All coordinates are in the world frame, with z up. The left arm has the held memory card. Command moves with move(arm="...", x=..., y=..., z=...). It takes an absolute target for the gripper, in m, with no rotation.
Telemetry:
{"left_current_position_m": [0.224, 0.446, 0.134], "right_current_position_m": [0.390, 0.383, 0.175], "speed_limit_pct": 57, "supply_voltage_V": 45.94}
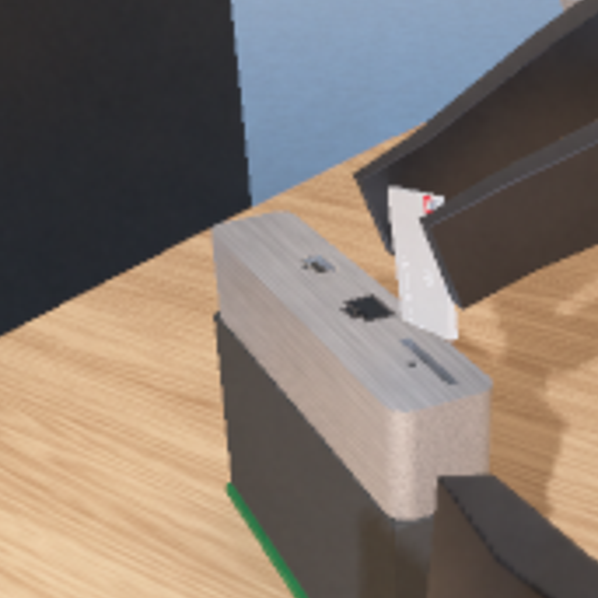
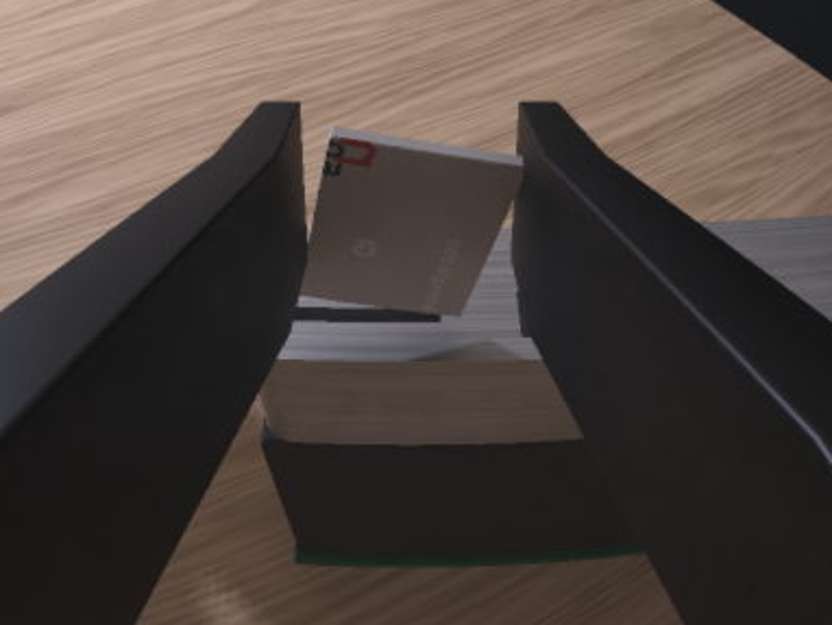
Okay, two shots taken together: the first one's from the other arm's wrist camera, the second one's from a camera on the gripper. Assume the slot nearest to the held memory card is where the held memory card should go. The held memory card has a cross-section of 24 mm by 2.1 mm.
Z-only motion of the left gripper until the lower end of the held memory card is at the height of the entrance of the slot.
move(arm="left", x=0.224, y=0.446, z=0.128)
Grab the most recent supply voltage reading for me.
45.94 V
